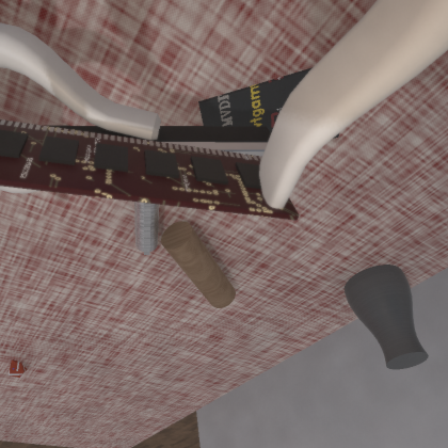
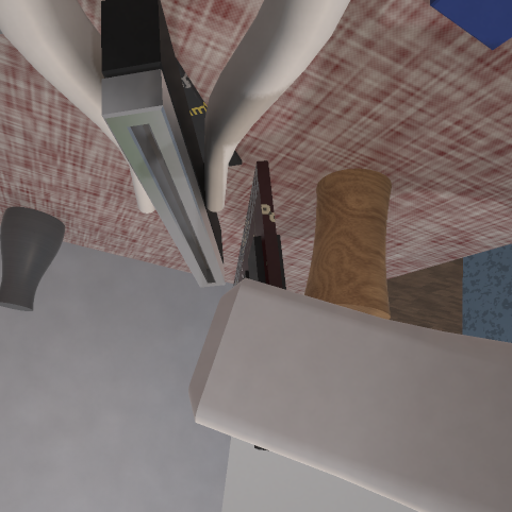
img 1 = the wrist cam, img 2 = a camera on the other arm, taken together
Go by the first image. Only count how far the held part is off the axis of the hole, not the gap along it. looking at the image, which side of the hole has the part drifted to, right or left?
left

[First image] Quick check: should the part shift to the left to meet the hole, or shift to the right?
It should shift to the right.

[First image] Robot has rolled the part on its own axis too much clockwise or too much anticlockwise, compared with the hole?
clockwise

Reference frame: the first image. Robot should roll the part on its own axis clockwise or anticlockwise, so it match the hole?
anticlockwise

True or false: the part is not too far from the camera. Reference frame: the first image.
True

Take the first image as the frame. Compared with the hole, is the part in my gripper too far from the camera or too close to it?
It's too close to the camera.

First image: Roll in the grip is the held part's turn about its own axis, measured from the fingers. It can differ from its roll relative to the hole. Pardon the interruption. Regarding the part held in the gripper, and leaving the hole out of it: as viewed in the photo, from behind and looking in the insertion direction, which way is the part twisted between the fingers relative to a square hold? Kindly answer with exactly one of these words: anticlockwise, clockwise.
clockwise
